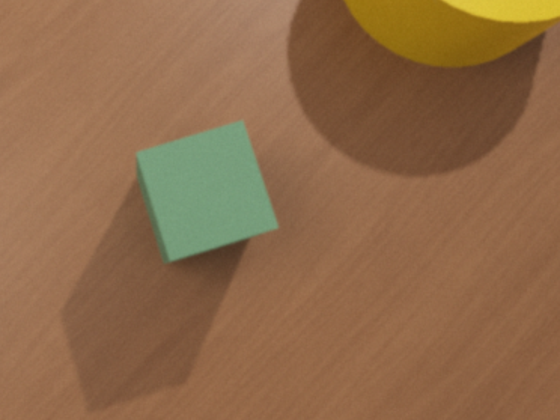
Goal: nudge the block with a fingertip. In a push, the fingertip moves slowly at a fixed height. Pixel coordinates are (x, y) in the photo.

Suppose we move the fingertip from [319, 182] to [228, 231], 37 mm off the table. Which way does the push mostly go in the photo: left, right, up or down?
left

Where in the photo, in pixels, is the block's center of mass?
[199, 199]

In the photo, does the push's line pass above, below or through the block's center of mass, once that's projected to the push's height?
Below it

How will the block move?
It slides, and turns clockwise by about 25° (seen from above).
